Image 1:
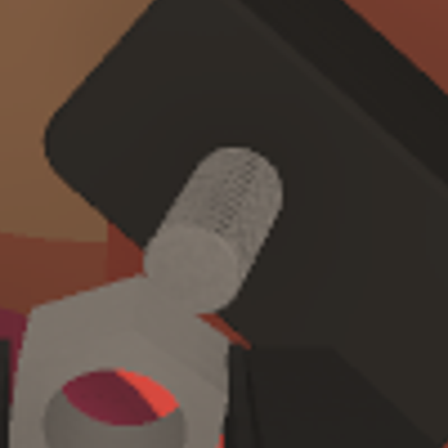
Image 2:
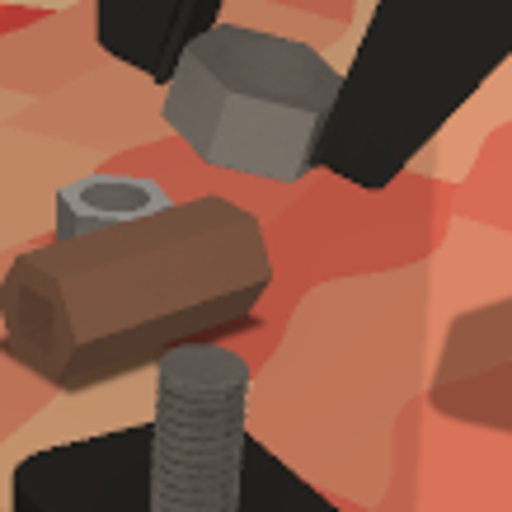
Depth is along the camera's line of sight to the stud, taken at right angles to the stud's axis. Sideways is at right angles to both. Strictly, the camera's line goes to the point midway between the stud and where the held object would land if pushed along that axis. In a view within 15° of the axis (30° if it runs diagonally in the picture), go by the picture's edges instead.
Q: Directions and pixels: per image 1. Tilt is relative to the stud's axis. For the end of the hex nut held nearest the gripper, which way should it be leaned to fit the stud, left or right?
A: left

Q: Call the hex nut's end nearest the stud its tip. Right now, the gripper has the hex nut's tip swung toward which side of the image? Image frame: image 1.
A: Left

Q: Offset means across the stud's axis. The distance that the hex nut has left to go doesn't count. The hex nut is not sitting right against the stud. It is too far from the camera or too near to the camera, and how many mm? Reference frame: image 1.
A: Too near to the camera, by 3.7 mm.

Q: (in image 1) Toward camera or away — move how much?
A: 3.7 mm away from the camera.

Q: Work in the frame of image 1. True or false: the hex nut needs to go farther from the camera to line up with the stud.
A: True

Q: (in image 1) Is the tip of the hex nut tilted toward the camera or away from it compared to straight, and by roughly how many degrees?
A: Away from the camera, 6°

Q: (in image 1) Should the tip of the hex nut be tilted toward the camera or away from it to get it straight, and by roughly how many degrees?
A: Toward the camera, 6°
